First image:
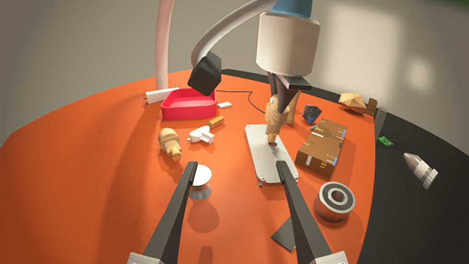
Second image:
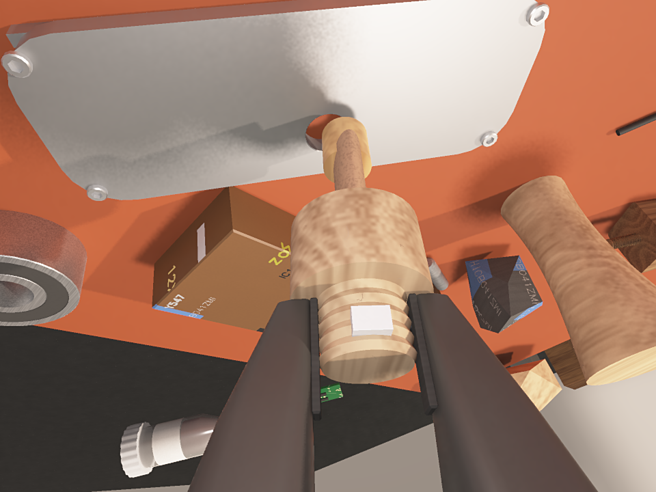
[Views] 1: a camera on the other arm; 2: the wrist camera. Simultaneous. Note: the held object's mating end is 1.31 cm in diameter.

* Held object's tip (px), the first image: [271, 139]
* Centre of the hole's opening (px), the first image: [272, 143]
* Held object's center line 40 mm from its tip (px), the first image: [276, 117]
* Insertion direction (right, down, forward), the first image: [-0.02, 0.87, 0.50]
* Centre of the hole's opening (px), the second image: [327, 133]
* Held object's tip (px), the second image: [344, 135]
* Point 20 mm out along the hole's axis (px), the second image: [342, 178]
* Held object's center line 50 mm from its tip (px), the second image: [359, 280]
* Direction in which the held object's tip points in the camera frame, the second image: [-0.04, -0.79, 0.61]
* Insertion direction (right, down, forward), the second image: [-0.21, -0.78, 0.59]
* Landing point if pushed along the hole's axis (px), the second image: [340, 125]
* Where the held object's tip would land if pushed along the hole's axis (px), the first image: [270, 142]

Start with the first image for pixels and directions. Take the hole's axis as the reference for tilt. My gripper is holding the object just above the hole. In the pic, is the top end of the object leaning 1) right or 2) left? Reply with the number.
1

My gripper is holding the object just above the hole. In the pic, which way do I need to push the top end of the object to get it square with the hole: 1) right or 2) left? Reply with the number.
2

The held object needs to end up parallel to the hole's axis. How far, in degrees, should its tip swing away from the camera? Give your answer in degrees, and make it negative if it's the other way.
-9.1

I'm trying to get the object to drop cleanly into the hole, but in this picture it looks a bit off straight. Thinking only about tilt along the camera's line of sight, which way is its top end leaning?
Toward the camera

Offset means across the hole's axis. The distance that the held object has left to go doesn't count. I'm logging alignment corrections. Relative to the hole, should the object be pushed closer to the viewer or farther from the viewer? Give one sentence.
It should be pushed closer to the viewer.

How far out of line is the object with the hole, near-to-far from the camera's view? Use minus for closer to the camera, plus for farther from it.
+3 mm

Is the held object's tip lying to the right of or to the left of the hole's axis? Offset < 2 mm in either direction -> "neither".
Left

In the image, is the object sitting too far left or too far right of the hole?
Left

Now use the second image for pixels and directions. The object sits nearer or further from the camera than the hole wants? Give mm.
Nearer, 1 mm.

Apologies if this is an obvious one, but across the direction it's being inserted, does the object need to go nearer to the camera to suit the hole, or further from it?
further

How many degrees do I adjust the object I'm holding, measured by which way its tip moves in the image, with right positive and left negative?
-9.3°
